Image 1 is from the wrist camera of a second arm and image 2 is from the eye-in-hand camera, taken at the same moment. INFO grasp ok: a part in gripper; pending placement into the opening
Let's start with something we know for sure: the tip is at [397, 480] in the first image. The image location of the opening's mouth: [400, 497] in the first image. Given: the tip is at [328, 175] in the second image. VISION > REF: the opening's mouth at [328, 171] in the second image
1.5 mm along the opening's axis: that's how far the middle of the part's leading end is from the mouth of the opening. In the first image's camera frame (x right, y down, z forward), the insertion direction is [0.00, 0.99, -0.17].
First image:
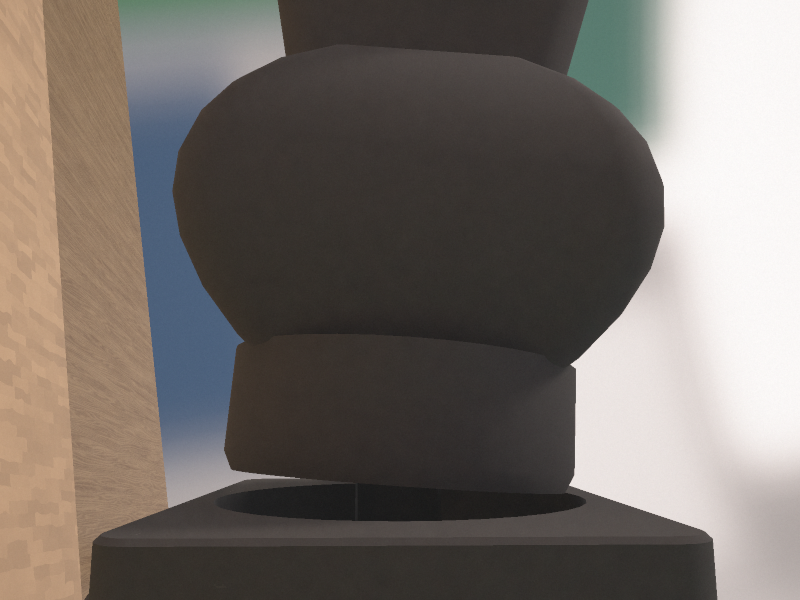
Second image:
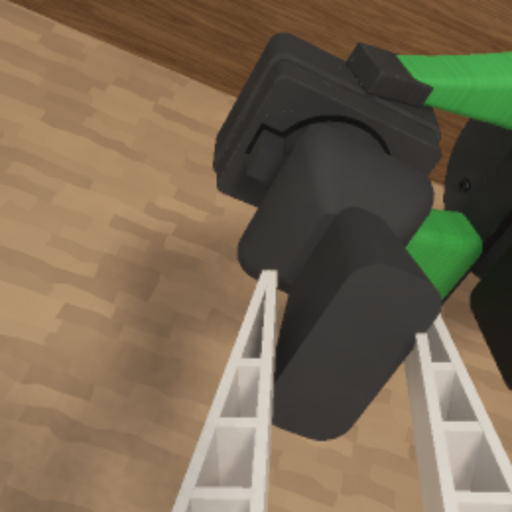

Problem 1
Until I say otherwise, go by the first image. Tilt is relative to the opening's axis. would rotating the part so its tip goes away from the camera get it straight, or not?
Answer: yes
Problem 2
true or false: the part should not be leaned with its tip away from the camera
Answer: false
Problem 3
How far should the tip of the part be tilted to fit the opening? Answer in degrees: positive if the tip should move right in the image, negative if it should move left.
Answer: +4°
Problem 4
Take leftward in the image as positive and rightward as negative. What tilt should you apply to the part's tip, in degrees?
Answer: -4°
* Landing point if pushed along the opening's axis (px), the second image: [328, 172]
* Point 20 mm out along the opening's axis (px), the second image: [333, 216]
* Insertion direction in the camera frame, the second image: [-0.04, -0.58, 0.82]
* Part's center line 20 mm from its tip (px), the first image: [411, 272]
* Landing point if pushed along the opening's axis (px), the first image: [397, 497]
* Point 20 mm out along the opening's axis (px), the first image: [399, 285]
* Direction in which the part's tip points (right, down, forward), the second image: [-0.03, -0.50, 0.86]
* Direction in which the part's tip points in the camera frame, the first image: [-0.07, 0.97, -0.22]
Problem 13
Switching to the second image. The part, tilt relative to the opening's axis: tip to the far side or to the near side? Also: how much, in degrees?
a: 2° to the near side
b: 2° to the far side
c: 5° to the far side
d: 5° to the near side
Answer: c
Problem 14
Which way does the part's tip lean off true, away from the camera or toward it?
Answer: Away
